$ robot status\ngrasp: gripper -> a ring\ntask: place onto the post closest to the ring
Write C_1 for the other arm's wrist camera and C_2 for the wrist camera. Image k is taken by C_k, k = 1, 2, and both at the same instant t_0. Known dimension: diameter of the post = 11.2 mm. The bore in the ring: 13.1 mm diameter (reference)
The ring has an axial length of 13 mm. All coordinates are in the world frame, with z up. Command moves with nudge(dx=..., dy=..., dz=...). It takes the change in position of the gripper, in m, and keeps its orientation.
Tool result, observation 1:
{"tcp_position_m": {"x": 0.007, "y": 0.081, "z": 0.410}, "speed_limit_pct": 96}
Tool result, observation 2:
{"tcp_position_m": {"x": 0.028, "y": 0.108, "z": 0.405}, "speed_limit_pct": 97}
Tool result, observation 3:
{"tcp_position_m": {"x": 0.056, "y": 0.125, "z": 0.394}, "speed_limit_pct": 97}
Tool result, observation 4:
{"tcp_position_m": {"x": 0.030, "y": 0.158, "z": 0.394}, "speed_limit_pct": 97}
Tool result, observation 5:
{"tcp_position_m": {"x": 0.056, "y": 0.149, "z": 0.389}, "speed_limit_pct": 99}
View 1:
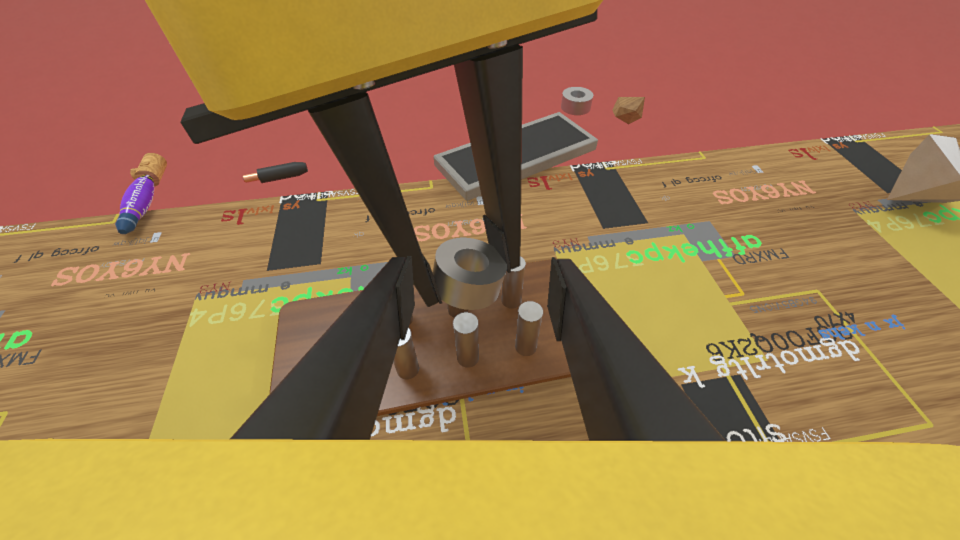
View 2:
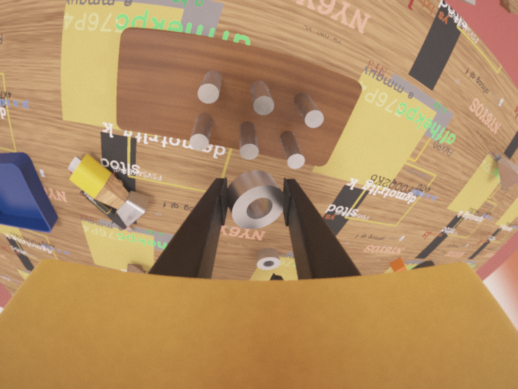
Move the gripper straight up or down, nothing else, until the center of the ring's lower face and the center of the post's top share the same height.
nudge(dx=0.000, dy=0.000, dz=-0.032)
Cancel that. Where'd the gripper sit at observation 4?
{"x": 0.030, "y": 0.158, "z": 0.394}
